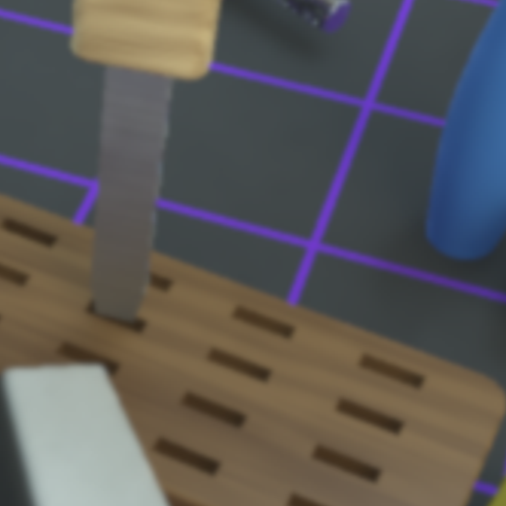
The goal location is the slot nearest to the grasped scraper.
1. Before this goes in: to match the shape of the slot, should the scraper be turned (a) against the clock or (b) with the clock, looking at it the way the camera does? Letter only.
b
